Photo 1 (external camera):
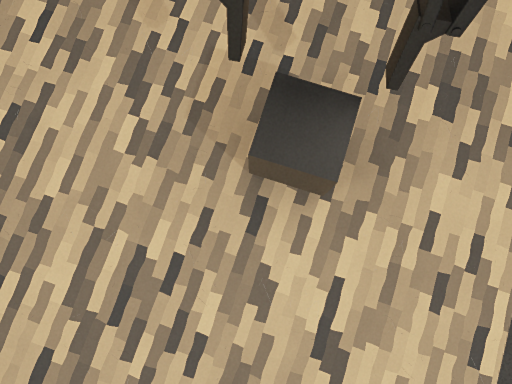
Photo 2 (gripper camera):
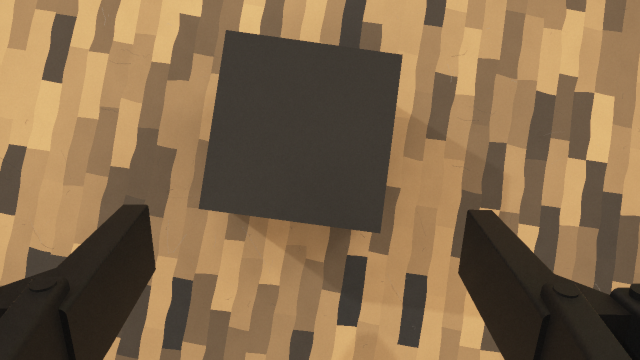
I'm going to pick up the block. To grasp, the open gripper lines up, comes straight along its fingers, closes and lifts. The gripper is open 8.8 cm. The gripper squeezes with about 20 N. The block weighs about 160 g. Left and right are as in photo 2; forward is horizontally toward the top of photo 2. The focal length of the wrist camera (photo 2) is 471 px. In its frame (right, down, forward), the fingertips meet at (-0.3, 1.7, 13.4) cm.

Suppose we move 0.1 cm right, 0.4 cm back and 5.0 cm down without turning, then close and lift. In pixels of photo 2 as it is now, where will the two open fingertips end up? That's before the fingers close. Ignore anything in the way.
(198, 242) and (424, 245)

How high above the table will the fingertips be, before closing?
1.7 cm

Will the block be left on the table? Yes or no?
Yes

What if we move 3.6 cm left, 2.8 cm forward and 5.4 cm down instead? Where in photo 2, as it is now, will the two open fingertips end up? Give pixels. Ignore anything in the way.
(107, 160) and (327, 164)

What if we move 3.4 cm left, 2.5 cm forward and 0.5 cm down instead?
(43, 152) and (342, 158)

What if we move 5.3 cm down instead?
(198, 230) and (420, 233)
